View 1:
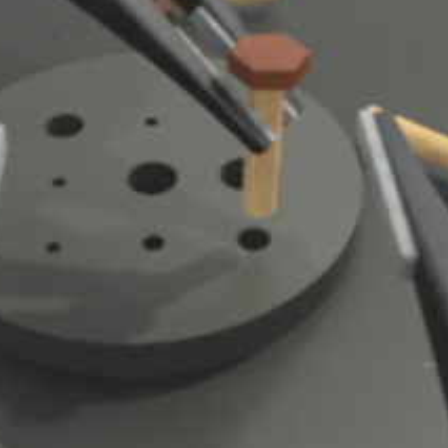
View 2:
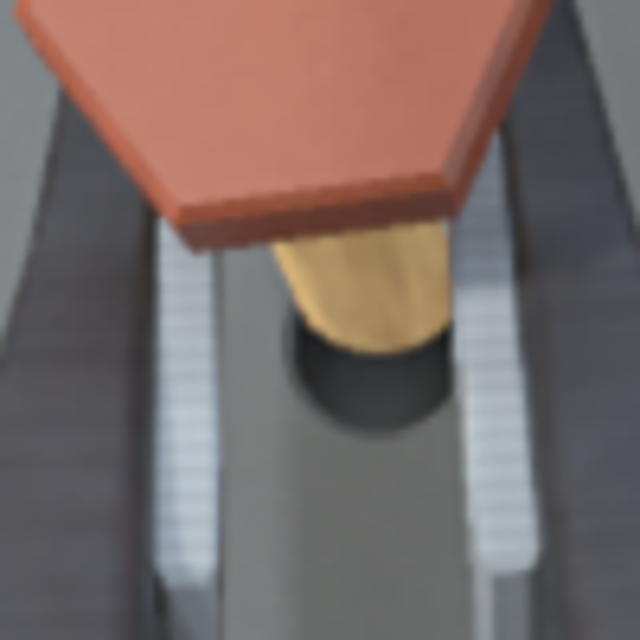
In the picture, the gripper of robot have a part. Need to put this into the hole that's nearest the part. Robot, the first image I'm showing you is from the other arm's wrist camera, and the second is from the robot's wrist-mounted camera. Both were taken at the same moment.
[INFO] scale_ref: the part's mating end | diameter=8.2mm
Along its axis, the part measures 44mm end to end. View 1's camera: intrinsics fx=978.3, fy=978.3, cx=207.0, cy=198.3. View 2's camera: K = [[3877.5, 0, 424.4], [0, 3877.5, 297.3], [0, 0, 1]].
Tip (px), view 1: (258, 207)
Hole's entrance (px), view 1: (253, 238)
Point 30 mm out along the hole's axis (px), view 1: (255, 147)
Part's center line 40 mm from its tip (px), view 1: (268, 67)
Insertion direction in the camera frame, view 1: [0.01, 0.75, 0.66]
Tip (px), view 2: (380, 261)
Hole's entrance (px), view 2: (381, 343)
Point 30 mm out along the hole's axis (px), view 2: (383, 187)
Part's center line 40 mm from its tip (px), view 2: (296, 8)
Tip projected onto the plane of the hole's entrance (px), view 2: (380, 316)
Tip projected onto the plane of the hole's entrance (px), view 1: (257, 240)
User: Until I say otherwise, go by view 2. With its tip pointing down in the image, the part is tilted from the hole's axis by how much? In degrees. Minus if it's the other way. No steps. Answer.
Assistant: 0
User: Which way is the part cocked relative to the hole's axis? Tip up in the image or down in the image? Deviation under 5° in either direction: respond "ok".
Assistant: ok
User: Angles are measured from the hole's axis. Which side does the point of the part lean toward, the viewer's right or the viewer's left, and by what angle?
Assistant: The viewer's right, 4°
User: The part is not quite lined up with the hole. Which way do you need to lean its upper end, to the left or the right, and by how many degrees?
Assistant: To the right, 4°
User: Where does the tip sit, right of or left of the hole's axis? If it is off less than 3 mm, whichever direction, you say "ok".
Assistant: ok
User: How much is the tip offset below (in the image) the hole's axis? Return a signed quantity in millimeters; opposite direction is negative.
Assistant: -1.3
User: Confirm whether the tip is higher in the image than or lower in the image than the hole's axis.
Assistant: Higher
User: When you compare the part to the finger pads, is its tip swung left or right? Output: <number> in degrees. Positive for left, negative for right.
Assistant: -4
